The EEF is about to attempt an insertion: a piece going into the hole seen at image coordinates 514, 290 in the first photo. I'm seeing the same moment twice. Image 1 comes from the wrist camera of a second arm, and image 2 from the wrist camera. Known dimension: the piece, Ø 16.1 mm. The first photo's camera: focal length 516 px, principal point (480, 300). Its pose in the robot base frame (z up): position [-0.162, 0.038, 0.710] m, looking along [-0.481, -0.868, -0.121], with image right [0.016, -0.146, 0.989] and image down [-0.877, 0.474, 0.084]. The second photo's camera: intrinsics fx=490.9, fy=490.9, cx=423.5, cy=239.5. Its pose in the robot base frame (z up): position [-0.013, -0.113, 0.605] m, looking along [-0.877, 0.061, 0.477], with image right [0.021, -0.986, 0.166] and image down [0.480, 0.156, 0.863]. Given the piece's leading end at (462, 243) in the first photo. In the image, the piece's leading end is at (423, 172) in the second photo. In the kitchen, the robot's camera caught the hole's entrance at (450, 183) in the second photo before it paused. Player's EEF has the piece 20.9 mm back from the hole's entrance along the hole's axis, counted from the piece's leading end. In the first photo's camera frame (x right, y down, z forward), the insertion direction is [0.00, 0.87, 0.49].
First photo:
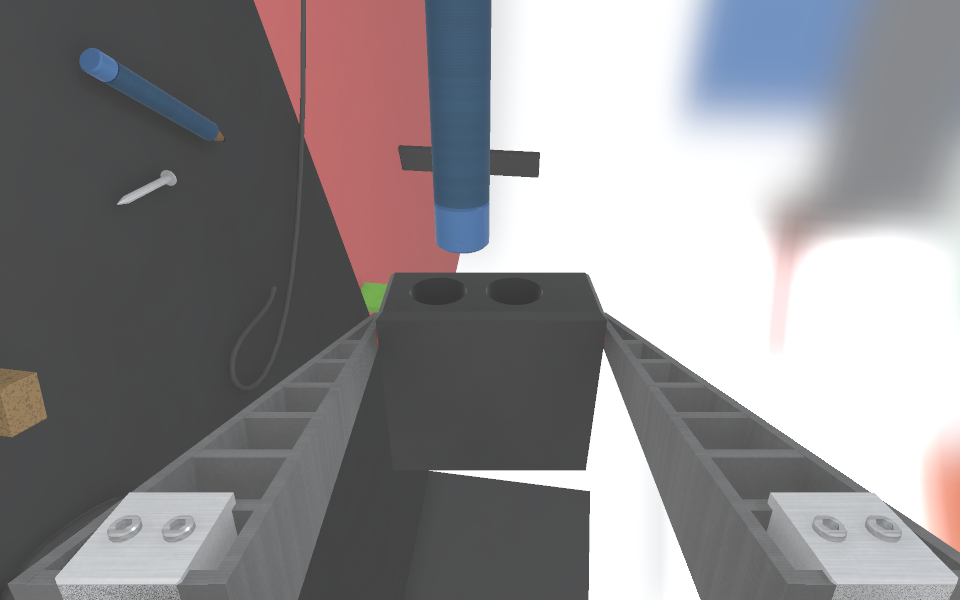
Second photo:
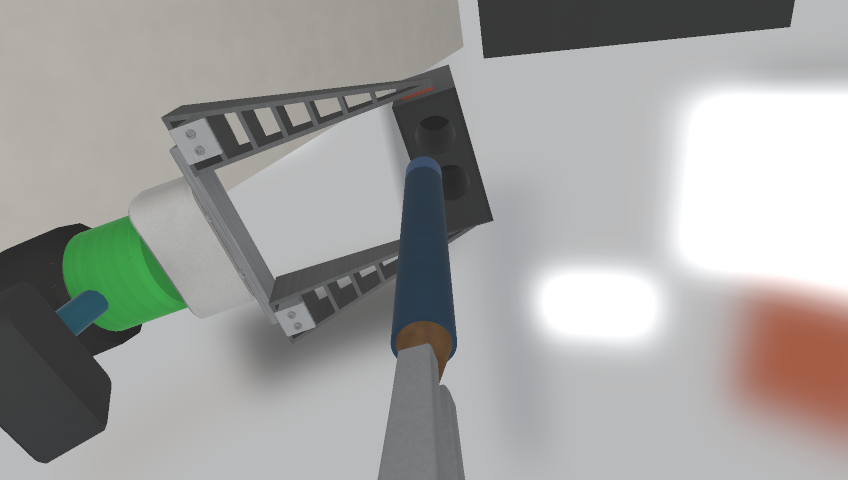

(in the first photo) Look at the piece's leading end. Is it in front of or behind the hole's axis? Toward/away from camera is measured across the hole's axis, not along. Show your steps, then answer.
The first photo: leading end at (462, 243), hole at (514, 290)
The second photo: leading end at (423, 172), hole at (450, 183)
Let g be the gap along the axis, d the offset away from the first photo's camera, and s the offset to the right in the first photo
s ≈ -16.6 mm
In the first photo it looks 13.5 mm out along the axis: 0.88 g + 0.48 d + 0.03 s = 13.5
In the second photo it looks -11.5 mm across the axis (right is positive): 0.99 d + 0.14 s = -11.5
Solving: g = 21.0 mm, d = -9.3 mm
So: in front
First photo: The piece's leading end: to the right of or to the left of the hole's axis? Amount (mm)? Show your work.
Leading end at (462, 243), hole at (514, 290)
Gap along the axis ≈ 20.9 mm
Pushed straight in, it lands at (463, 303)
Its miss has a component of 50.5 px to the left
Scale that way ≈ 3.04 px/mm
Offset = 50.5 / 3.04 = 16.6 mm
So: left, 16.6 mm
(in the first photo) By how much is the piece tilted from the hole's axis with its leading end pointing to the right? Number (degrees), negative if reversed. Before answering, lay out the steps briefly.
Leading end at (462, 243)
50 mm back along its center line: (459, 62)
If it were straight, that would be at (459, 62)
The difference has a component of 0.0 px to the right
At about 3.94 px/mm, that's 0.0 / 3.94 = 0.0 mm
Its back end leans asin(0.0 / 50) = 0° that way
So: 0
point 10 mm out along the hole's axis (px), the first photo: (515, 263)
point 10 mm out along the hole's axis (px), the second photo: (451, 190)
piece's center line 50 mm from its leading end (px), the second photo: (423, 221)
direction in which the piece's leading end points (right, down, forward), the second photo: [0.00, -0.47, 0.88]
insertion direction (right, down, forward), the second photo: [0.00, -0.47, 0.88]
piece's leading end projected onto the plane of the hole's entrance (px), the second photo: (423, 157)
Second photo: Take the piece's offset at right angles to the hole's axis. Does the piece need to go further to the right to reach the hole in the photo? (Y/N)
Y
